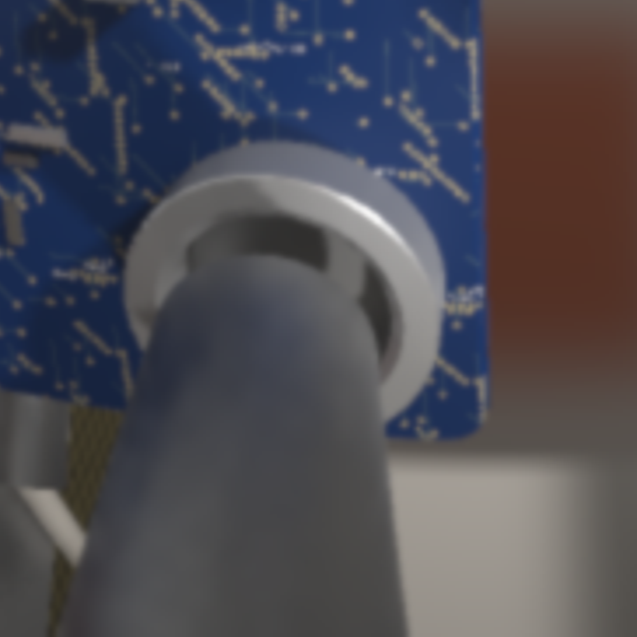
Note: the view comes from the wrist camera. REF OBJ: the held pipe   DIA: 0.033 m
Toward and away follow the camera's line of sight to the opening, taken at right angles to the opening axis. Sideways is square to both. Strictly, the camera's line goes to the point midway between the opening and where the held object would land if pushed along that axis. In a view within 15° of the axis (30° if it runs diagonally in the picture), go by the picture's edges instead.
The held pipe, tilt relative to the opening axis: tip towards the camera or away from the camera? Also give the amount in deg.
away, 6 degrees
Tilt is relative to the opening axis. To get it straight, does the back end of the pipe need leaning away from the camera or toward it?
Away from the camera
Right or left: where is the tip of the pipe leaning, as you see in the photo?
left
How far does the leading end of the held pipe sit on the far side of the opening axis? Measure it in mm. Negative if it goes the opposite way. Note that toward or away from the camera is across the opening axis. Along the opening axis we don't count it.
0.3
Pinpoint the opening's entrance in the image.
(277, 318)
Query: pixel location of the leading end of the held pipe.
(264, 351)
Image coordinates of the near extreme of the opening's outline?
(313, 230)
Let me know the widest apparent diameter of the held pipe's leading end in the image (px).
225 px
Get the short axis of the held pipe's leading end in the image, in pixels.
182 px
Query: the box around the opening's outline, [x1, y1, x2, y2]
[168, 220, 390, 407]
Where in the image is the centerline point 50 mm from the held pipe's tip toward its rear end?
(245, 549)
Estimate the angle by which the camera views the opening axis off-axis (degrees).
32 degrees
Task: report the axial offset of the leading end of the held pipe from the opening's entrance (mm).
10.3 mm
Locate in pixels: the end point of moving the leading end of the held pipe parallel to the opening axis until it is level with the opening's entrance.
(277, 319)
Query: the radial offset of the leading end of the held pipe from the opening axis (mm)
0.4 mm
